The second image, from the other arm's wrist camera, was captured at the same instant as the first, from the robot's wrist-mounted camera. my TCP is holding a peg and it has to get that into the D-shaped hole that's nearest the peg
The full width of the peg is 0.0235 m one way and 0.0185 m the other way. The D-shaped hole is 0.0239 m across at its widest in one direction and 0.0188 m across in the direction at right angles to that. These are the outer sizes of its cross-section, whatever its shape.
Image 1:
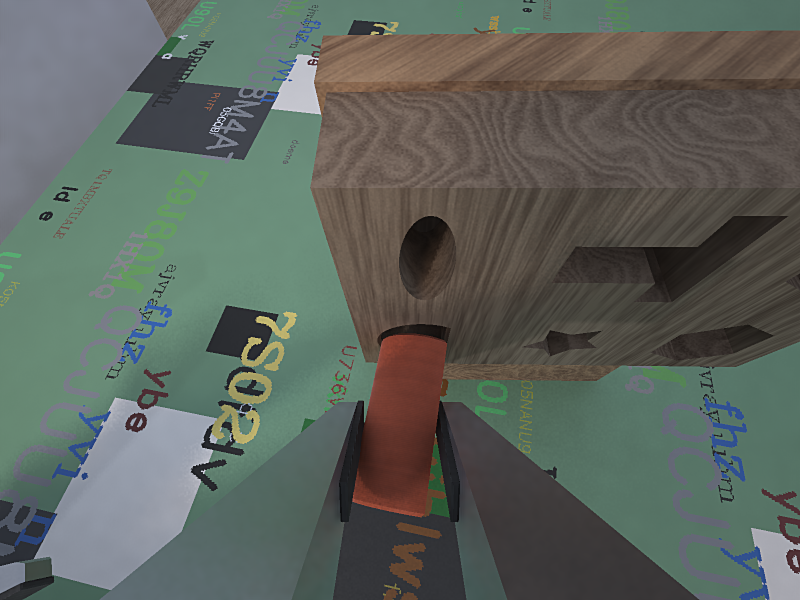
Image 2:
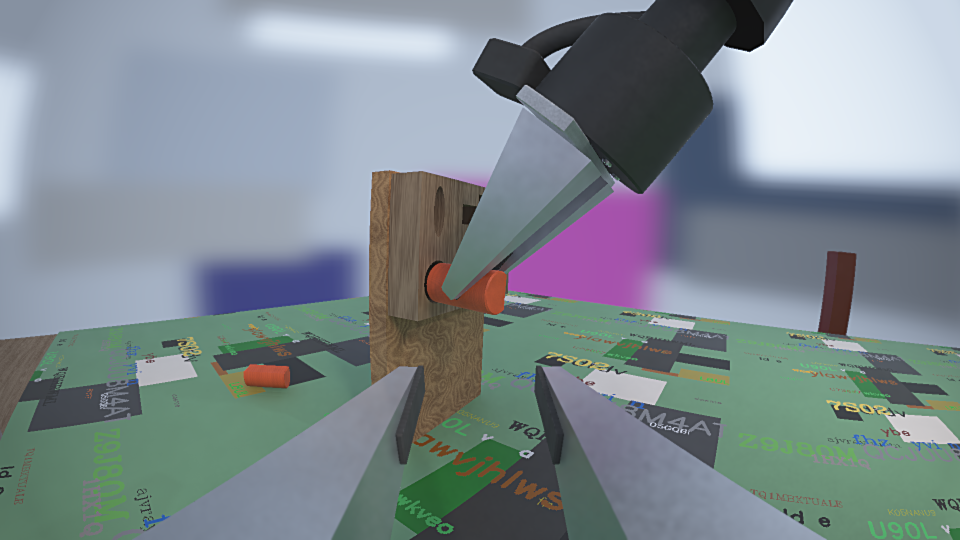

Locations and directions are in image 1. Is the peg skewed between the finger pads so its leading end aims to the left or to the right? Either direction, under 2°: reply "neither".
Right
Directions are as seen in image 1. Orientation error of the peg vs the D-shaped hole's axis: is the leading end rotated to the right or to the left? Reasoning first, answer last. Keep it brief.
Leading end at (421, 347)
30 mm back along its center line: (403, 456)
If it were straight, that would be at (422, 457)
The difference has a component of 18.4 px to the left
At about 3.86 px/mm, that's 18.4 / 3.86 = 4.8 mm
Its back end leans asin(4.8 / 30) = 9° that way, so its leading end points to the right
=> Right
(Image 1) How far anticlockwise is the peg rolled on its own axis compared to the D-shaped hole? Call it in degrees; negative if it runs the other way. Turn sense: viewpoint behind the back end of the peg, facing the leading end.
-1
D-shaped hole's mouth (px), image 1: (420, 341)
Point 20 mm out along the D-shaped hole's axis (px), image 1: (421, 410)
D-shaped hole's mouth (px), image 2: (437, 282)
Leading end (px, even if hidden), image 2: (439, 282)
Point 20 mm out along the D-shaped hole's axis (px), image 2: (466, 285)
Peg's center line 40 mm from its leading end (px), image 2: (495, 292)
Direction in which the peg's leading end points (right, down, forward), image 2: [-0.80, -0.12, 0.59]
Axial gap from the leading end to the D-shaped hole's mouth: 1.9 mm
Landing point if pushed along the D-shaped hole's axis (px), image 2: (437, 282)
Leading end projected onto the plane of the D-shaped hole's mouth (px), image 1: (421, 341)
